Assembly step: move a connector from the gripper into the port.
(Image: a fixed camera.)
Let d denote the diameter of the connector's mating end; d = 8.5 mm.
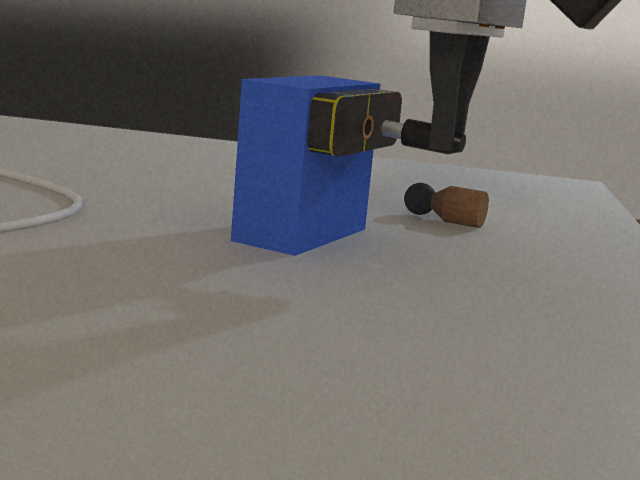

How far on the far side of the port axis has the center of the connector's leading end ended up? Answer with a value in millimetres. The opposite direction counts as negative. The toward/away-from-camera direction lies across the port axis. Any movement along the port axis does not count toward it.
7
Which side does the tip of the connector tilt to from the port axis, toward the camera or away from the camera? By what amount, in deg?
Toward, 0.6 deg
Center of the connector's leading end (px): x=382, y=127
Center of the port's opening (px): x=368, y=127
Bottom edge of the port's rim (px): x=366, y=135
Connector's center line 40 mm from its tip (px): x=452, y=141
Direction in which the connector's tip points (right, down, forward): [-0.88, -0.23, 0.43]
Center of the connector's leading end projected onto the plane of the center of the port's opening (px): x=373, y=126
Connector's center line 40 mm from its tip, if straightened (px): x=452, y=138
